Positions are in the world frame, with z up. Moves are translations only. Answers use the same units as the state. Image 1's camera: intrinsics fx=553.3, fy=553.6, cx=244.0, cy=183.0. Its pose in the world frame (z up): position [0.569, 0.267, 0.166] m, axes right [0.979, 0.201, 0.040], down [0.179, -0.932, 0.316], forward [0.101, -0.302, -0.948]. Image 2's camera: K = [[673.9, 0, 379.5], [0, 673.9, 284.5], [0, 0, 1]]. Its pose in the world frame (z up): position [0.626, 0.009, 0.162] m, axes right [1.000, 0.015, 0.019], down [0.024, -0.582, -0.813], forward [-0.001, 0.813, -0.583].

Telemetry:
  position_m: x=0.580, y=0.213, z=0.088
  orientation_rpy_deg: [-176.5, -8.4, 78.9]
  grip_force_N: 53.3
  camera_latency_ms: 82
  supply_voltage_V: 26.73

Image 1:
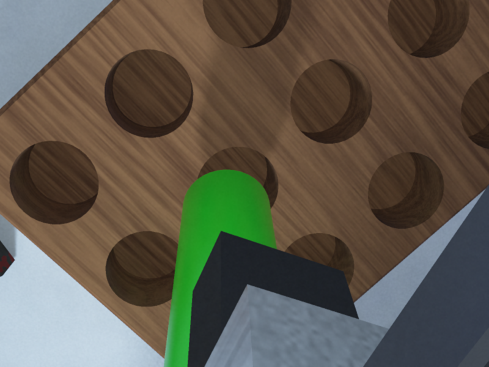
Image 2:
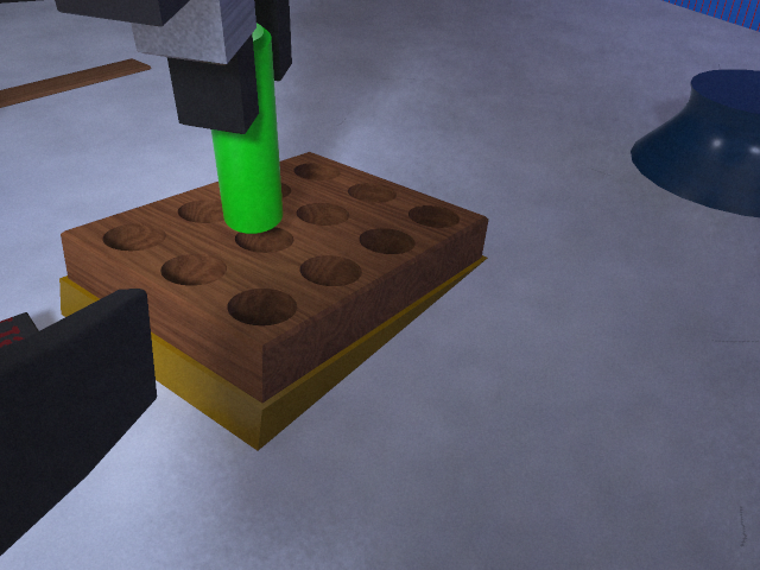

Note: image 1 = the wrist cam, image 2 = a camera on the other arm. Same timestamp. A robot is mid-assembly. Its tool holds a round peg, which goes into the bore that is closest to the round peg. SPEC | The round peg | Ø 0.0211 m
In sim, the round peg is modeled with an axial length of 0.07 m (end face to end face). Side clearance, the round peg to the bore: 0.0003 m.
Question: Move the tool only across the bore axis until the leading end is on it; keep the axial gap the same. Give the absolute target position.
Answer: x=0.583, y=0.216, z=0.088
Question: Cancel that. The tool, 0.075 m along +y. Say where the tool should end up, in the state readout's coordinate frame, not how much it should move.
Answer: x=0.580, y=0.288, z=0.088
